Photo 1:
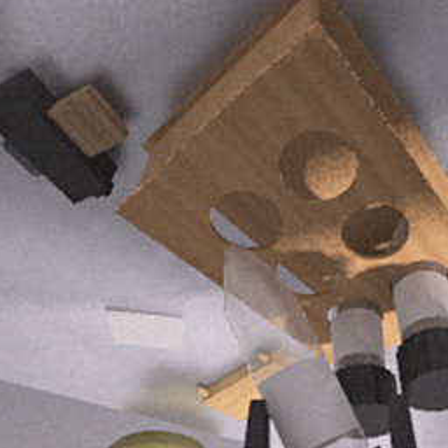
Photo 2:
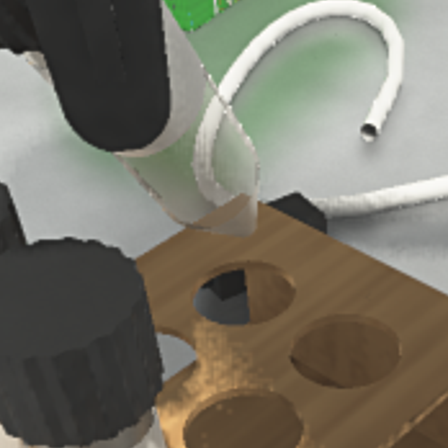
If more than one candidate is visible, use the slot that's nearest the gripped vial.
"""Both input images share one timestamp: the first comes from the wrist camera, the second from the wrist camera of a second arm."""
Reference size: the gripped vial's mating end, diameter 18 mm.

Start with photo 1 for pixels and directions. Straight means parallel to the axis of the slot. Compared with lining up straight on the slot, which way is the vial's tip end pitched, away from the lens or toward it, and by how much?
Toward the lens, 14°
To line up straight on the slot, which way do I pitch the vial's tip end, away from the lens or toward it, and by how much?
Away from the lens, 14°
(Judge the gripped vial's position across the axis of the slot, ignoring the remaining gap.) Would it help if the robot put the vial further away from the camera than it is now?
Yes
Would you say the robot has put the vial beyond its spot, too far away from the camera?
No
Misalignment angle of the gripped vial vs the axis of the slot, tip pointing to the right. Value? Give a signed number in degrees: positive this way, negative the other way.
-29
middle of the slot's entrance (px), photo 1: (247, 222)
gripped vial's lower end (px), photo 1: (233, 247)
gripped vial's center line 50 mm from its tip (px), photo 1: (314, 421)
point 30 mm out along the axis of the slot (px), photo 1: (236, 301)
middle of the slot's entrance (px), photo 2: (243, 292)
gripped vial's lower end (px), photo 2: (245, 225)
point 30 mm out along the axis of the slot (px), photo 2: (225, 140)
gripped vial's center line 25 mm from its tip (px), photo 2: (185, 147)
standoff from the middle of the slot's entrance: 13 mm
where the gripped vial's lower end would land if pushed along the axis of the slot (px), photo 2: (251, 283)
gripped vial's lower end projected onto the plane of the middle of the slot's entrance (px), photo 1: (237, 217)
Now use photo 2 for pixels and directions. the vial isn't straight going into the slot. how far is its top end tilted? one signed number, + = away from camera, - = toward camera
-26°
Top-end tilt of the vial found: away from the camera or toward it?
The top end is tilted 26° toward the camera.
